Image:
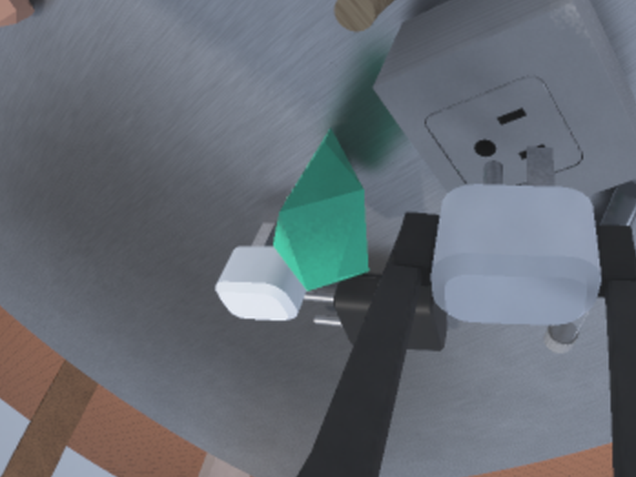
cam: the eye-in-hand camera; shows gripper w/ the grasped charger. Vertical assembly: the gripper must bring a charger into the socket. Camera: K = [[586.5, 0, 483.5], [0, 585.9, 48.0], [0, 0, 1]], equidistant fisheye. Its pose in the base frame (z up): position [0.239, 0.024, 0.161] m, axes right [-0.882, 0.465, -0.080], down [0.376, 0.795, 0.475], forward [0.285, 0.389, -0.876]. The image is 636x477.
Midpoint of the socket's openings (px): (504, 141)
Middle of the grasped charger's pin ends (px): (517, 167)
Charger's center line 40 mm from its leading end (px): (515, 297)
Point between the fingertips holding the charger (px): (517, 231)
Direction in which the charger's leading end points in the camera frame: [0.05, -0.50, 0.86]
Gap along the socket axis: 9.9 mm
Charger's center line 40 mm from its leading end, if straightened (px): (509, 293)
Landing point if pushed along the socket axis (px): (518, 143)
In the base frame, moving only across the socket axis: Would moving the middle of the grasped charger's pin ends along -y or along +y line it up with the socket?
-y
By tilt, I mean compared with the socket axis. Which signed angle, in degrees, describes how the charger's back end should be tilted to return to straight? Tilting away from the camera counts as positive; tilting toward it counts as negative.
-2°
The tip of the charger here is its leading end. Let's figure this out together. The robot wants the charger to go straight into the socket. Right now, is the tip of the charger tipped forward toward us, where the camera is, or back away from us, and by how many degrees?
Forward toward us, 2 degrees.
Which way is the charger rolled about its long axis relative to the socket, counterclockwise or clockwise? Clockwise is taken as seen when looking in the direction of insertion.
Clockwise
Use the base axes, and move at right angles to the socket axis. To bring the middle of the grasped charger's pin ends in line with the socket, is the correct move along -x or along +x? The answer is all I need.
+x
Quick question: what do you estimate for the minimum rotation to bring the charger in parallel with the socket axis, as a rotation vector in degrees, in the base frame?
[2, 1, 0]
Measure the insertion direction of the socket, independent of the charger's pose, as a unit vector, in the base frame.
[0.00, 0.00, -1.00]
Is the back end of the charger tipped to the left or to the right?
right
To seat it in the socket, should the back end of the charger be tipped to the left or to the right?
left
